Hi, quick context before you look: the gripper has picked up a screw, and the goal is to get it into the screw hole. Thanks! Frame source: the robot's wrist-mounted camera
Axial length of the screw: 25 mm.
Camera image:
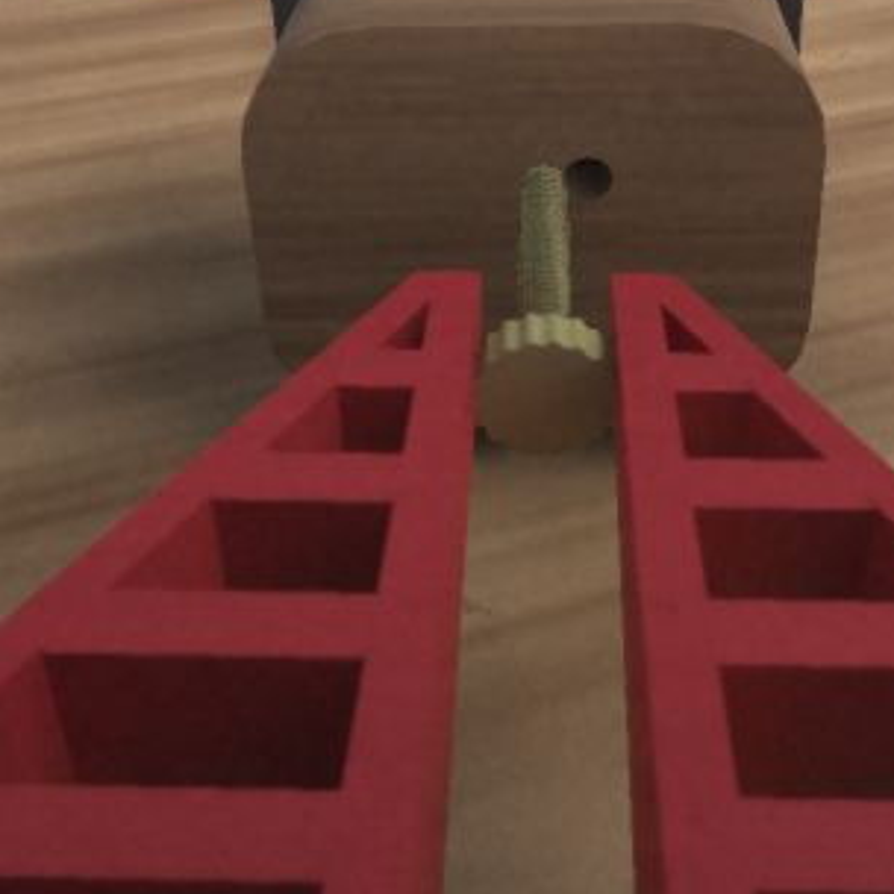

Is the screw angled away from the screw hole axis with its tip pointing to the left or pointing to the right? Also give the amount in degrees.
left, 1 deg
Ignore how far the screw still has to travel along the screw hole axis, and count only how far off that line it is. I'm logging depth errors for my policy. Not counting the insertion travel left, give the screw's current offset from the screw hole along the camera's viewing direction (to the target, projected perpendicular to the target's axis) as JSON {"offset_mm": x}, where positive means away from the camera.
{"offset_mm": -1.5}
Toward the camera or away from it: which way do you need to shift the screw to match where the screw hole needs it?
Away
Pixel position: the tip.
(543, 185)
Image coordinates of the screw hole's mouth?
(587, 179)
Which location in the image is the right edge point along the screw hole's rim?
(612, 178)
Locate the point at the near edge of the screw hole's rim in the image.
(587, 157)
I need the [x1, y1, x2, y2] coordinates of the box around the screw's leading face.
[520, 165, 566, 204]
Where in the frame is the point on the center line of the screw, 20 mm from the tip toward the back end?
(544, 349)
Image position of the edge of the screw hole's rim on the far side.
(588, 200)
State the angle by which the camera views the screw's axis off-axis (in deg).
33 deg
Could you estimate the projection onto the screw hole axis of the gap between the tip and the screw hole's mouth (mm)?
3.2 mm
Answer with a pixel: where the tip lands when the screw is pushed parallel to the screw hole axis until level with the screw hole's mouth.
(543, 164)
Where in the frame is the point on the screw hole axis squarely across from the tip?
(588, 200)
